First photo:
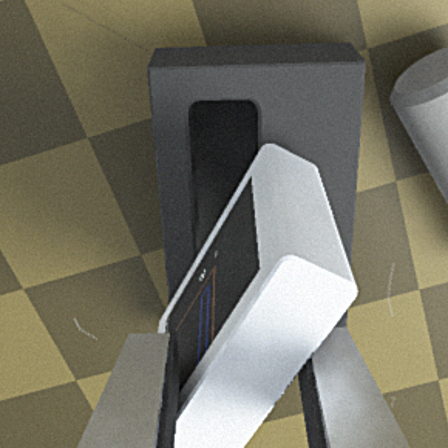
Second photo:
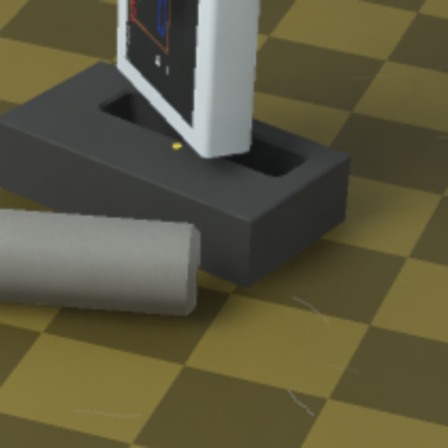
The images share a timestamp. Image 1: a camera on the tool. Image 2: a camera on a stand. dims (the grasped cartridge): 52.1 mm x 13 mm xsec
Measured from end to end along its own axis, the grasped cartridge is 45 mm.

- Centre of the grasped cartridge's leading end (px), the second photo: [181, 107]
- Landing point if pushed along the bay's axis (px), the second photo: [180, 126]
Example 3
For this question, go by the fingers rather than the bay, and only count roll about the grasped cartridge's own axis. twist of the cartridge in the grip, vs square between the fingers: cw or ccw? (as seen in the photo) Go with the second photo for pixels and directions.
cw
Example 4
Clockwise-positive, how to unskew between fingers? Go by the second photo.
-30°
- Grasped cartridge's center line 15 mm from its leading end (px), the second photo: [184, 50]
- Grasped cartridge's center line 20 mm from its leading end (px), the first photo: [234, 303]
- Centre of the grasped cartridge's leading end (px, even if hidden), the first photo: [233, 251]
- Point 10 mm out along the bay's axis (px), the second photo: [204, 94]
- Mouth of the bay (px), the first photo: [226, 218]
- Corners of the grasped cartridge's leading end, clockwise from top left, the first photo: [266, 142], [317, 168], [205, 343], [159, 324]
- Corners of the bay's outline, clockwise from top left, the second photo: [97, 107], [131, 87], [310, 155], [277, 177]
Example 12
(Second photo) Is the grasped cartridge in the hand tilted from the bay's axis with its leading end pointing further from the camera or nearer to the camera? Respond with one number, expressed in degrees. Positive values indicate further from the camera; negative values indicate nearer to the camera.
0
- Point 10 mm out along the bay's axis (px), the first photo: [226, 240]
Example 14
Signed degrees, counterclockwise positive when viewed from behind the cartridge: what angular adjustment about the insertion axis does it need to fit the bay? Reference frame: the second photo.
+30
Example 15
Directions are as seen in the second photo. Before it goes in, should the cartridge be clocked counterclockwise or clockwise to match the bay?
counterclockwise
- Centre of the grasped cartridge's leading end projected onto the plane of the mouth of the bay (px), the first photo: [233, 240]
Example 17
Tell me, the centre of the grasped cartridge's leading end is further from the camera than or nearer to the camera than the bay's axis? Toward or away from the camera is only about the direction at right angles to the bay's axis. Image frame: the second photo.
Further
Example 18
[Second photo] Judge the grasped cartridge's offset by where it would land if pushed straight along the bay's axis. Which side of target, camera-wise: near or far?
Far.
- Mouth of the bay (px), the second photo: [202, 131]
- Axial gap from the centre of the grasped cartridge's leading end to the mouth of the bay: 4.9 mm
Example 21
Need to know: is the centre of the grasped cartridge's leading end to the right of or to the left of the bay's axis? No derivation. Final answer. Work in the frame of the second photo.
Left
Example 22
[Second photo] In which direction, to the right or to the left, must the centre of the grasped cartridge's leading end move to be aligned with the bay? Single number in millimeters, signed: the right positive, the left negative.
5.4
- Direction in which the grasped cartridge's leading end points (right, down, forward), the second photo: [-0.09, 0.78, 0.62]
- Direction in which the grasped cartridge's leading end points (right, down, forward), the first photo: [-0.02, -0.48, 0.88]
